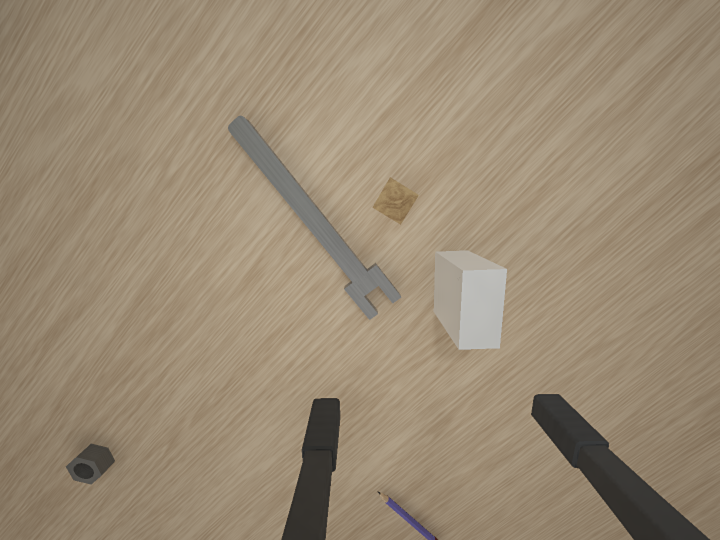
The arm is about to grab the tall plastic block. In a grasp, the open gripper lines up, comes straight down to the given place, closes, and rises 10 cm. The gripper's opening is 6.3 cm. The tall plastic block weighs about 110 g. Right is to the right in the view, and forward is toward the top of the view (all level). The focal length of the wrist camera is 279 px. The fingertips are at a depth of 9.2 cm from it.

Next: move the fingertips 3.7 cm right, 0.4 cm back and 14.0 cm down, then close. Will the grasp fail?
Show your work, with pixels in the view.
Open fingertips: (397, 289) and (473, 287)
Their height above the table: 3.1 cm
Way in: a finger hits the tall plastic block at (497, 310).
Answer: Yes

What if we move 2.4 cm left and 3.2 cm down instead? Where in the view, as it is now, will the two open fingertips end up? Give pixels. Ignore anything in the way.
(291, 355) and (434, 353)
